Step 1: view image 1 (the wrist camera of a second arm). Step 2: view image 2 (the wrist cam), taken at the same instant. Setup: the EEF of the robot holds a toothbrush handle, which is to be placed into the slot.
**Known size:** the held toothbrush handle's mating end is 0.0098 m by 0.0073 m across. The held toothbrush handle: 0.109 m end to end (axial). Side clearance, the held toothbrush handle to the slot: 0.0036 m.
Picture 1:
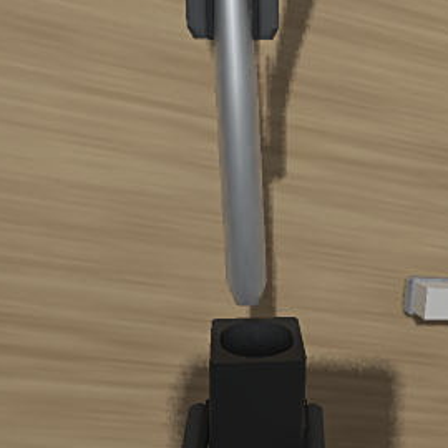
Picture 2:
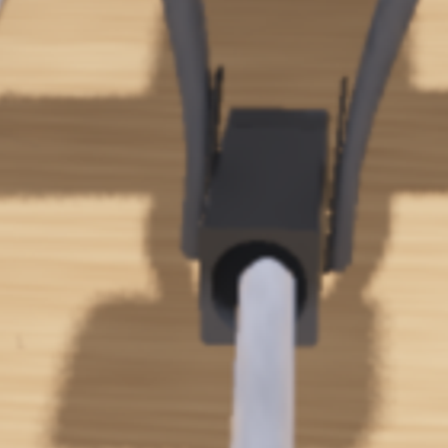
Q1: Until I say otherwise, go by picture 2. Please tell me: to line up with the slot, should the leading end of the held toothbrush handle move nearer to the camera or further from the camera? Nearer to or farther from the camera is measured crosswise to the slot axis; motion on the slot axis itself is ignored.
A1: Further
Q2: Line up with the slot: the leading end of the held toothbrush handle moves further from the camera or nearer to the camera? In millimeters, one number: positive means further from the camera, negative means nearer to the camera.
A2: 9.4
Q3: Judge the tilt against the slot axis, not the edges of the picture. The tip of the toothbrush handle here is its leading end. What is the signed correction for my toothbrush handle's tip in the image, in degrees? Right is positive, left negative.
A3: 4°
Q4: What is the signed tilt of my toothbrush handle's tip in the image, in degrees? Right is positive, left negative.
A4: -4°
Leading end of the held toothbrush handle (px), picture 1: x=247, y=301
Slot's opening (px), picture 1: x=256, y=338
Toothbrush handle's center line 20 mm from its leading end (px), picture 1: x=242, y=194
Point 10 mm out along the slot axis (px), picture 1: x=257, y=291
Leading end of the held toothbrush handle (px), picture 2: x=267, y=276
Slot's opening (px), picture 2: x=258, y=288
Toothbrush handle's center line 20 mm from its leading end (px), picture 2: x=264, y=363
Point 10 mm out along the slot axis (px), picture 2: x=253, y=324
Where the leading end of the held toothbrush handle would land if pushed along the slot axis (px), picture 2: x=273, y=236
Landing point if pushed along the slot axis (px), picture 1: x=246, y=359
